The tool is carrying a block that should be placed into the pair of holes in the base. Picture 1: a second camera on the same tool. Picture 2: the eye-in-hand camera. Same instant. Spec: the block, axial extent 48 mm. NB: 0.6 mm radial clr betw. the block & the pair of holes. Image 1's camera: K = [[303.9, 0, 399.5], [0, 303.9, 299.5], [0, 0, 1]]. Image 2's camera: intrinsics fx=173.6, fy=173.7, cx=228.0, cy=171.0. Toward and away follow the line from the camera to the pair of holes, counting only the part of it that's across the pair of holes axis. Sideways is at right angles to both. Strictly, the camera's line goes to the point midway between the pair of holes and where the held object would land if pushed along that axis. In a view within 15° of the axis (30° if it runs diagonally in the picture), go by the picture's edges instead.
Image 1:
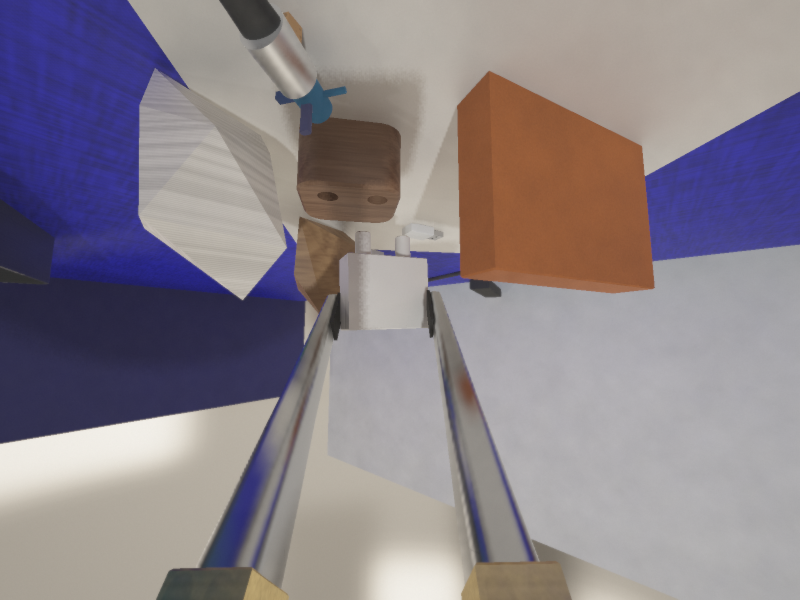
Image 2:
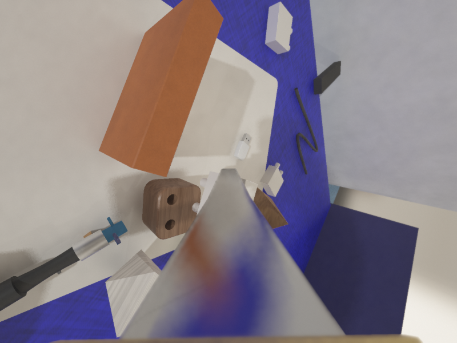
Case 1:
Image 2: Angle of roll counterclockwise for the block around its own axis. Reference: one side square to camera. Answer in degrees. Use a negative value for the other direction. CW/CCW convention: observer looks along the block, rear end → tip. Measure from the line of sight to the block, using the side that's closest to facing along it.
7.5
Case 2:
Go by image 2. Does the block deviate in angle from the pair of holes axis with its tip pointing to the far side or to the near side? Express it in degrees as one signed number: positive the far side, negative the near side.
0.1
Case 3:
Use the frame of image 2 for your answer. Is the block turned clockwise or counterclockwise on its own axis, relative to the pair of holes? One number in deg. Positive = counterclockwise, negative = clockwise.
-15.9
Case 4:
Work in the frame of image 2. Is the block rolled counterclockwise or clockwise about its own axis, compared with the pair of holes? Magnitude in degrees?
Clockwise, 15.9°
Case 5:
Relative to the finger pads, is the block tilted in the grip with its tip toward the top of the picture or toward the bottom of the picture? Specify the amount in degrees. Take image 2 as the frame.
0.0°
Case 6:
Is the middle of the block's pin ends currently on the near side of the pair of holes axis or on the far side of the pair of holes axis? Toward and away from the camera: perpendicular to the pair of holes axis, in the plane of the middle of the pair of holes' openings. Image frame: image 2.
Far side
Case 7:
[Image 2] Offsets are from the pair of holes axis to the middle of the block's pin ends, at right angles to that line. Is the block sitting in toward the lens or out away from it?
out
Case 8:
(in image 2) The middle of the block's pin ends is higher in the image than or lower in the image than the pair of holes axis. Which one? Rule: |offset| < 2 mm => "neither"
Higher
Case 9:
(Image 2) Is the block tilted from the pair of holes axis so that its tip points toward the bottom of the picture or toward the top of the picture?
Down
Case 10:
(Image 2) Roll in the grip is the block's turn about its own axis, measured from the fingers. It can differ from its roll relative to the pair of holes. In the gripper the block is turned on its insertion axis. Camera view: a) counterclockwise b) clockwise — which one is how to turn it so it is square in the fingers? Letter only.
a
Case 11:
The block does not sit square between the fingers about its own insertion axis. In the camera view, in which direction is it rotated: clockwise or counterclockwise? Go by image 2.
Clockwise
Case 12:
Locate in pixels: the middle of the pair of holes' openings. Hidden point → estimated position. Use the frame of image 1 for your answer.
[352, 198]
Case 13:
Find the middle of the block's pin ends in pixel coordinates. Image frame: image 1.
[383, 235]
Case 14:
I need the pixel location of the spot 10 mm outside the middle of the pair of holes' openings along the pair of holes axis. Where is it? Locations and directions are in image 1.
[352, 220]
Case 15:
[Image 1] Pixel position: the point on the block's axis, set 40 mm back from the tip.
[385, 313]
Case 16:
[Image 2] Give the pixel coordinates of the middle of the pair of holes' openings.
[171, 212]
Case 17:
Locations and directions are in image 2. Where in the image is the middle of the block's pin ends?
[199, 194]
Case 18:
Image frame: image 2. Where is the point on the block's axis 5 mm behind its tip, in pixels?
[203, 195]
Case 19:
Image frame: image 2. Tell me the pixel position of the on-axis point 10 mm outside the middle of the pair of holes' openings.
[177, 216]
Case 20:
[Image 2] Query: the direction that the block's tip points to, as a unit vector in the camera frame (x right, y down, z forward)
[-0.74, -0.16, 0.66]
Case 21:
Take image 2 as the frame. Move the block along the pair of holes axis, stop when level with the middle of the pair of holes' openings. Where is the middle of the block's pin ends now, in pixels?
[192, 191]
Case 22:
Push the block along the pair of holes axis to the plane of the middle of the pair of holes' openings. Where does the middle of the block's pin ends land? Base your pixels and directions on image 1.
[383, 216]
